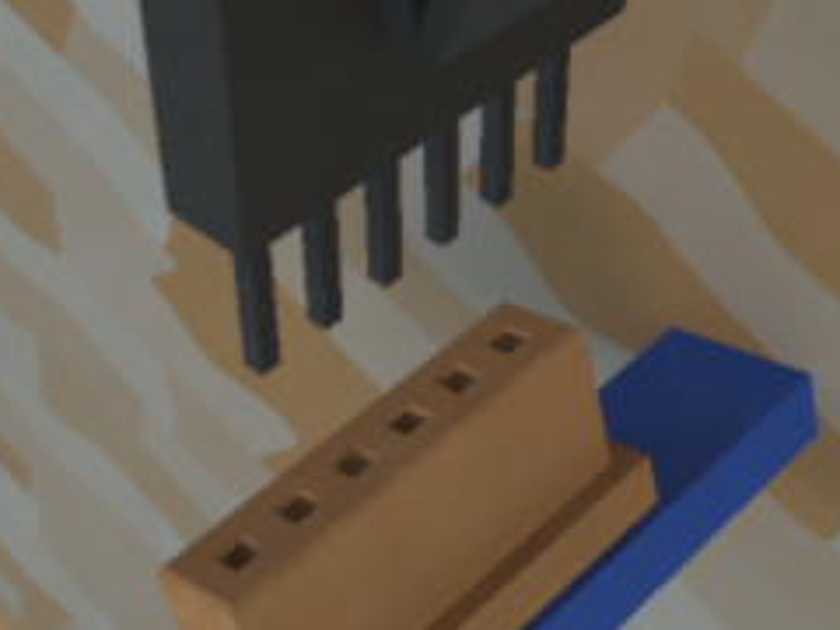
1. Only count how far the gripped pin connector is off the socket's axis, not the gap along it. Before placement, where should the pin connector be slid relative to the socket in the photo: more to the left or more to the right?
It should be slid more to the left.
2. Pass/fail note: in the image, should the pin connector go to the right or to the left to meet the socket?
To the left
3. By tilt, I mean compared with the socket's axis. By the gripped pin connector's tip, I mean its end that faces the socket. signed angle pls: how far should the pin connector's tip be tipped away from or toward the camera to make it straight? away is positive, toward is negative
-12°
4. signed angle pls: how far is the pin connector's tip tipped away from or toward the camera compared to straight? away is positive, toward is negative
+12°
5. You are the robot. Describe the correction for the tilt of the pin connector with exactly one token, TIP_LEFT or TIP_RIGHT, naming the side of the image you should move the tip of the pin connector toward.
TIP_RIGHT
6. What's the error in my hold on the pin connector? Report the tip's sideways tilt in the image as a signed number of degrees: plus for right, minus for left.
-10°
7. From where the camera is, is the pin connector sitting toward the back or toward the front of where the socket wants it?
front
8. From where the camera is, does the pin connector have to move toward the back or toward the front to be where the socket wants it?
back
